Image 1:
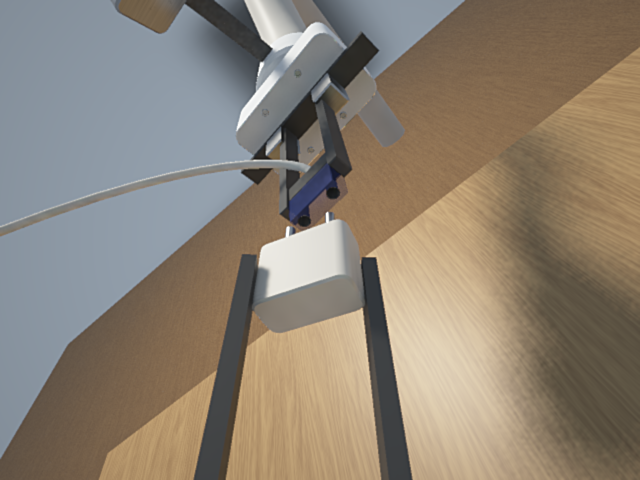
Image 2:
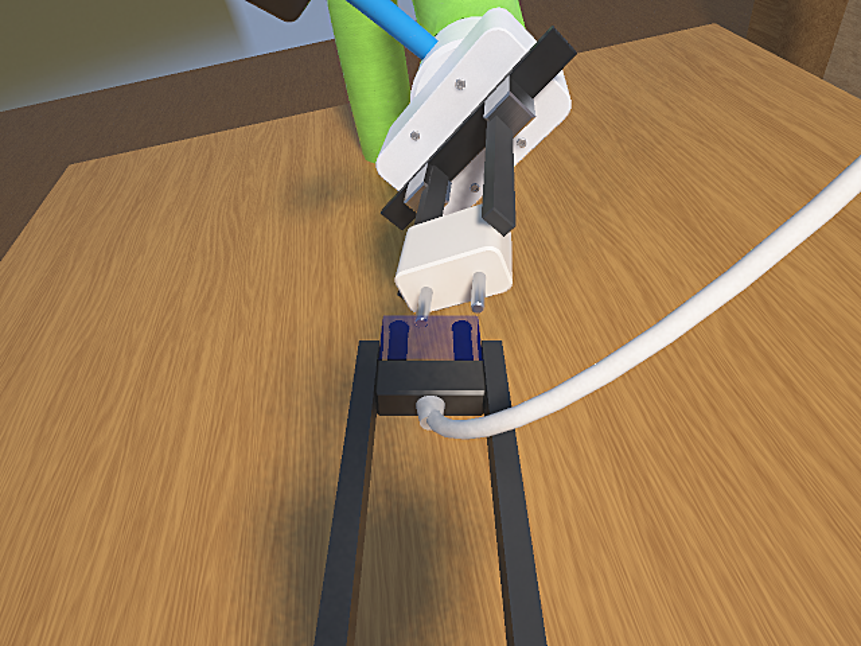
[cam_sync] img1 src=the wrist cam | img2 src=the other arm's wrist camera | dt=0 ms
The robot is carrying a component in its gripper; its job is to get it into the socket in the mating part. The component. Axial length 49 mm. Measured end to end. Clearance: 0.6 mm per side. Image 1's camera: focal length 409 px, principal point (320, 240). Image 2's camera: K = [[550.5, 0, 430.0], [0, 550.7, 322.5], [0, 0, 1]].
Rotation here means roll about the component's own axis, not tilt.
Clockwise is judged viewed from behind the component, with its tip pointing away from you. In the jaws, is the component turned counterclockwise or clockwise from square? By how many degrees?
26 deg counterclockwise
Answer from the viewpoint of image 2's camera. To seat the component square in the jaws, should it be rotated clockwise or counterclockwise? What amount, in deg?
26 deg counterclockwise
